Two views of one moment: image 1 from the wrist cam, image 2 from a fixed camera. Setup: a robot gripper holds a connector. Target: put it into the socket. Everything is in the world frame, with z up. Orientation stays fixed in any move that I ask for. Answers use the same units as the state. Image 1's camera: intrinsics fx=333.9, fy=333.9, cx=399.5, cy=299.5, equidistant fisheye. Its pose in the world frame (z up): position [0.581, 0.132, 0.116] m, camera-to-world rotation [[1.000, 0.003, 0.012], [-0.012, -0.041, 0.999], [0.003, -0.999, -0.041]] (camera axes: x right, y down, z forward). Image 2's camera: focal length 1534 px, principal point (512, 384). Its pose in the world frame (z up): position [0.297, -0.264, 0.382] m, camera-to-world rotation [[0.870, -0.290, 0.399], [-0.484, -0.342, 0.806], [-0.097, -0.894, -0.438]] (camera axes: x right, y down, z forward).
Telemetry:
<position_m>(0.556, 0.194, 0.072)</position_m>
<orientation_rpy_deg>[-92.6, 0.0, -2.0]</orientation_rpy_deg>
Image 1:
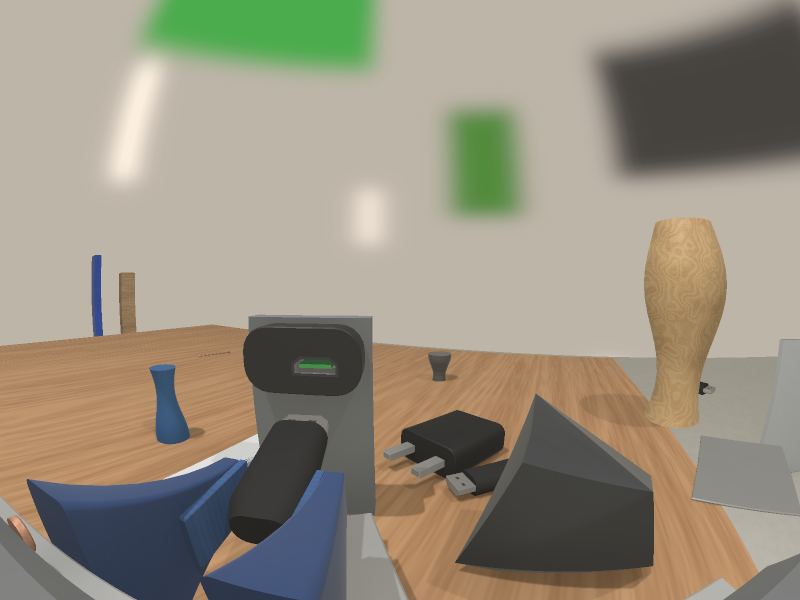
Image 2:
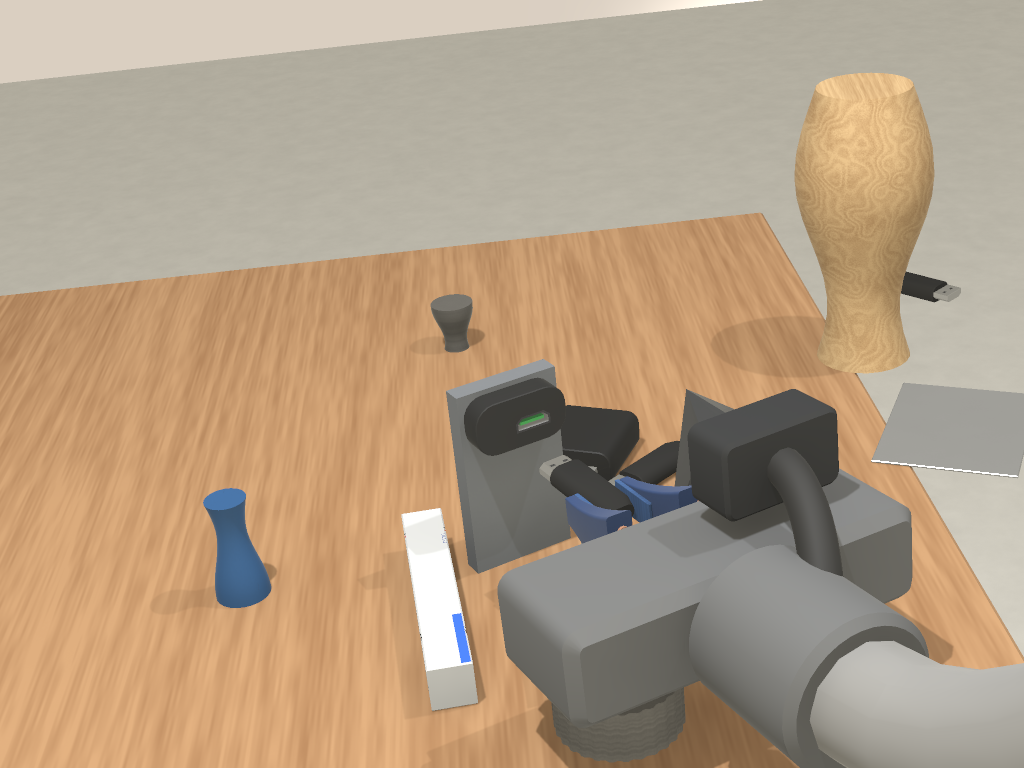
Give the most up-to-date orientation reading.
[-92.6, 0.0, -2.0]
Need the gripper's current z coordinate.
0.072 m
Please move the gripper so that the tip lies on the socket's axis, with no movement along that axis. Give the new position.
(0.556, 0.194, 0.086)
